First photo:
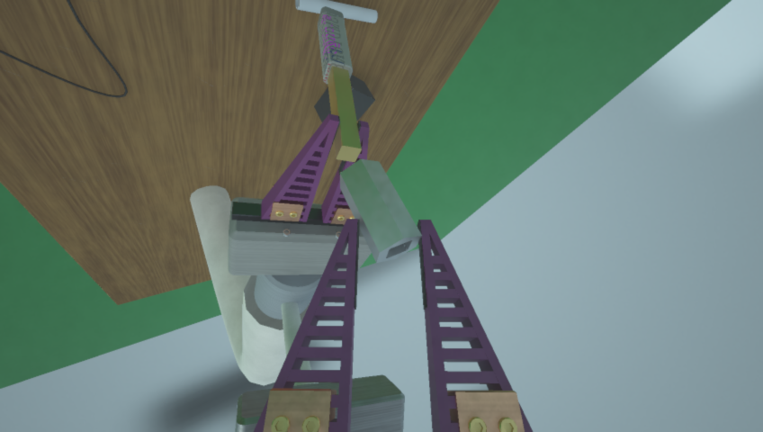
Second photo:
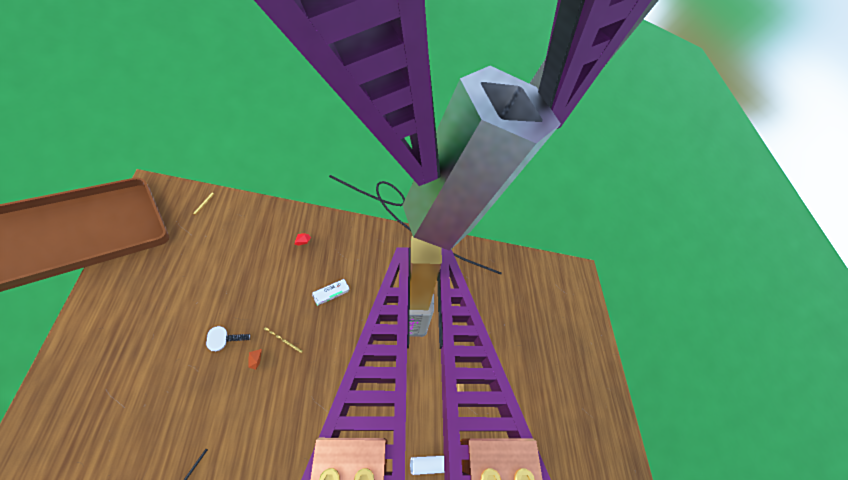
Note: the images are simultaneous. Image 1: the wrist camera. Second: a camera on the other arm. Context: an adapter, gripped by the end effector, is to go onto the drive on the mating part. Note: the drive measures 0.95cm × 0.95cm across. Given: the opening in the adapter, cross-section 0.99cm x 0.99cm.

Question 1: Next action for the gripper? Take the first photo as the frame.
Tilt the adapter's tail end 16 degrees to the left, pivoting on its leading end. Turn it 17 degrees clockwise, as seen from its tail end. Shift the adapter 3.2 mm to the left and 1.9 mm away from the viewer. Then push it straight on.

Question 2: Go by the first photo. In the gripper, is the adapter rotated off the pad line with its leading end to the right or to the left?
Left

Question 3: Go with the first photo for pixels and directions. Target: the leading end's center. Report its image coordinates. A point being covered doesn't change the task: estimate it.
(358, 174)

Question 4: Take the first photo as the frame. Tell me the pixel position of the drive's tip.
(348, 154)

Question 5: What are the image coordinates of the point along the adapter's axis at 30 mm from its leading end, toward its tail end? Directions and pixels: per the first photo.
(389, 231)

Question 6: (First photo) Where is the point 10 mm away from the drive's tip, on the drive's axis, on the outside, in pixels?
(351, 171)

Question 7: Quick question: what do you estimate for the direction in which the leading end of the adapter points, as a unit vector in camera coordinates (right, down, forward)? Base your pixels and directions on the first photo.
[-0.42, -0.82, 0.40]

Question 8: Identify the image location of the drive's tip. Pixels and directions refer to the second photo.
(426, 249)

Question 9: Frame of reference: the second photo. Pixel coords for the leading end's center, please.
(436, 218)

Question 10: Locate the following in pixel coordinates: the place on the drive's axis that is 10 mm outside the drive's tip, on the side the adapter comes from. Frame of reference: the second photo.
(428, 234)

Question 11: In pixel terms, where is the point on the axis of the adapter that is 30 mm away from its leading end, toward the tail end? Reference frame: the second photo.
(489, 136)

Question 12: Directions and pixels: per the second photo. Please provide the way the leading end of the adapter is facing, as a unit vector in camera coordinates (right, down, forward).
[-0.30, 0.49, 0.82]

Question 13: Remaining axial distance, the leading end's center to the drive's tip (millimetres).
13.5 mm

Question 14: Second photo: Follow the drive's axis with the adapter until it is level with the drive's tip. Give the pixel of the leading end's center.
(433, 240)

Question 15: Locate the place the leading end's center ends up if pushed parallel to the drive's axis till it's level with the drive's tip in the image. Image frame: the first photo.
(355, 150)
